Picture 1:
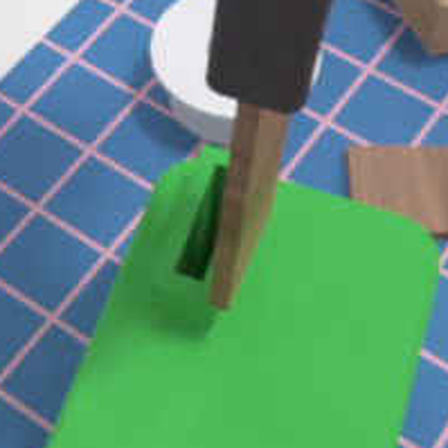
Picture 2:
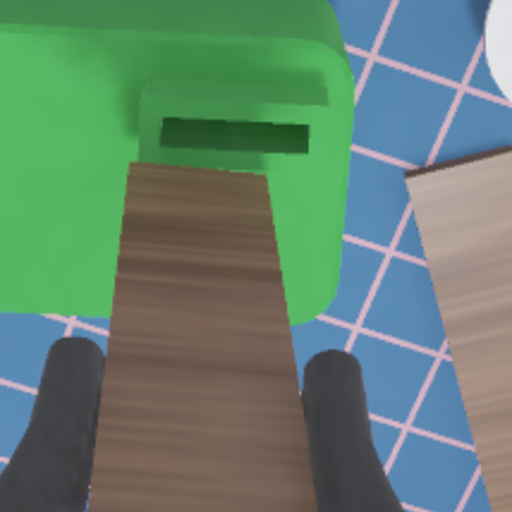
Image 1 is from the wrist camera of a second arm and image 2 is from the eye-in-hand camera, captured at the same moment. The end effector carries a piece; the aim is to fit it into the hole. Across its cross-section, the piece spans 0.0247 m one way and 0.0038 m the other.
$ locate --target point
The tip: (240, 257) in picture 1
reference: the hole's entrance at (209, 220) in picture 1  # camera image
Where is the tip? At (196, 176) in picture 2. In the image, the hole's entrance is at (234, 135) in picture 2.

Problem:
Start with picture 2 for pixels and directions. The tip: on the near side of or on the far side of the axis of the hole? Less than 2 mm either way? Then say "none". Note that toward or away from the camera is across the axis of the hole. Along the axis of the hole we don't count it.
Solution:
Far side

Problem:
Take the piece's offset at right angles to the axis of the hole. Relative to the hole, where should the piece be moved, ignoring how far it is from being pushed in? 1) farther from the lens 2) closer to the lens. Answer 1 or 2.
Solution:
2

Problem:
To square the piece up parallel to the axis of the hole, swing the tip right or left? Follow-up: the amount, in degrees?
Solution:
2 deg right

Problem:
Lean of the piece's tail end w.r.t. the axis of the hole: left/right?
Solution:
Right

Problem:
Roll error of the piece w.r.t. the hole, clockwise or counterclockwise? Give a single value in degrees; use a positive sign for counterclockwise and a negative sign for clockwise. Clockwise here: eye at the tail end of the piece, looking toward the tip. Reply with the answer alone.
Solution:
-4

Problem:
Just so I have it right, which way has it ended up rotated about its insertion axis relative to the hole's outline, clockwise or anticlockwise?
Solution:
Clockwise

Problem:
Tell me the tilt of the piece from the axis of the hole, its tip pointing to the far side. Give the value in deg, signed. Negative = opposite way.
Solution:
0

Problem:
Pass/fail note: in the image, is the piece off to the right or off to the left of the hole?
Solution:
Off to the left

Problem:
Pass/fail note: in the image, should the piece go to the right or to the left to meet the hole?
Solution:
To the right

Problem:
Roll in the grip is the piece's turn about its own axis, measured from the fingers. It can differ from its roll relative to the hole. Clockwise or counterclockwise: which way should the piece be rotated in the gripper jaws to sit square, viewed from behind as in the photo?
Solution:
Counterclockwise

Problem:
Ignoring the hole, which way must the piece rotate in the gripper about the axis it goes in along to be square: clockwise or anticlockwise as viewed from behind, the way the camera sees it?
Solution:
anticlockwise
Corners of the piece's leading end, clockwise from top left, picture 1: (253, 205), (271, 211), (227, 313), (207, 305)
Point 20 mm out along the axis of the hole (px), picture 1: (217, 161)
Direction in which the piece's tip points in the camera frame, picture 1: [-0.01, 0.62, 0.79]
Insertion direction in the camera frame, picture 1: [0.00, 0.59, 0.81]
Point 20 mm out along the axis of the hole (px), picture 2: (233, 181)
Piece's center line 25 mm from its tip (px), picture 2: (198, 238)
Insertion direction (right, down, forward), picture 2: [0.02, -0.32, 0.95]
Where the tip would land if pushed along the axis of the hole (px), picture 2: (197, 175)
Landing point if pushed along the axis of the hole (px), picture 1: (240, 259)

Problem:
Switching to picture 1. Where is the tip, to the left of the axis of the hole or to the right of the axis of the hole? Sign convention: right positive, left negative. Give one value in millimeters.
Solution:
6.8

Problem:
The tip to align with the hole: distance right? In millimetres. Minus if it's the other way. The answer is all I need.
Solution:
-6.8
